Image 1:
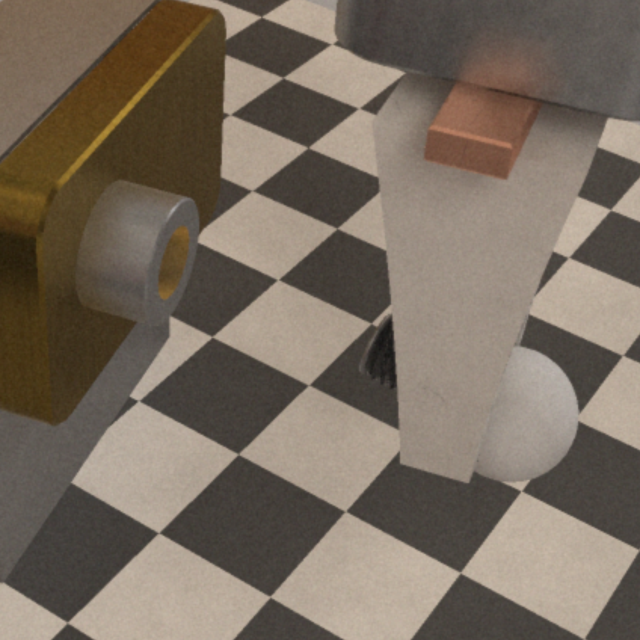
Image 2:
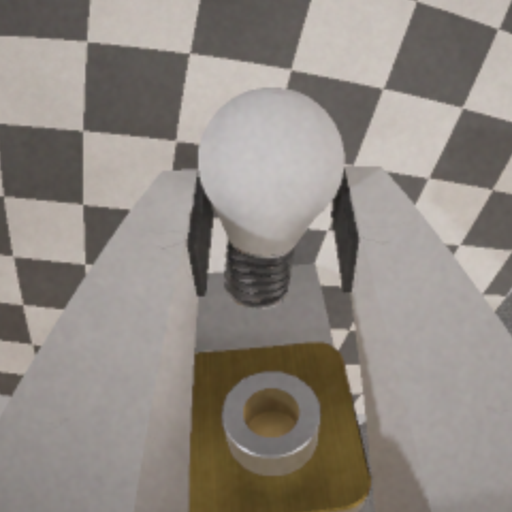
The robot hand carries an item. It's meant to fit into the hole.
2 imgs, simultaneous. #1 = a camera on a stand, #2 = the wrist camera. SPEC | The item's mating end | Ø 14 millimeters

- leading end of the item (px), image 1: (374, 342)
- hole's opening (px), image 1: (173, 262)
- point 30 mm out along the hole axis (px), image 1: (314, 300)
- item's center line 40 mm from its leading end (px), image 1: (556, 437)
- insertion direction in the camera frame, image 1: [-0.95, -0.24, 0.20]
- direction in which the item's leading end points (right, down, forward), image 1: [-0.87, -0.44, 0.23]
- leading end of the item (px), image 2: (255, 289)
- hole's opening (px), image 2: (271, 412)
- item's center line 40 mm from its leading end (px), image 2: (277, 108)
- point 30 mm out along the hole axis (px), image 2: (267, 351)
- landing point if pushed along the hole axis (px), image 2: (263, 389)
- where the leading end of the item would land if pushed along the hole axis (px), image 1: (176, 287)
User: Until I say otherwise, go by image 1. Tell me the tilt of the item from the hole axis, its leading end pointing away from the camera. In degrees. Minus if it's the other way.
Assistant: 1
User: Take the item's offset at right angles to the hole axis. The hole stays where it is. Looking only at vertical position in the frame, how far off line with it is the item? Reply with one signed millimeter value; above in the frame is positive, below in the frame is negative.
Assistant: -4.8 mm
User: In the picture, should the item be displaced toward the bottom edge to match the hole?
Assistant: No
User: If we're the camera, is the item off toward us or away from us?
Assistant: away from us
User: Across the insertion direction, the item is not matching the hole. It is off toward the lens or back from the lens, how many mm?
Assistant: Back from the lens, 6.1 mm.
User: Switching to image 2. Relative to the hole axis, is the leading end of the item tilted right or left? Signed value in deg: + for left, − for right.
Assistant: 8
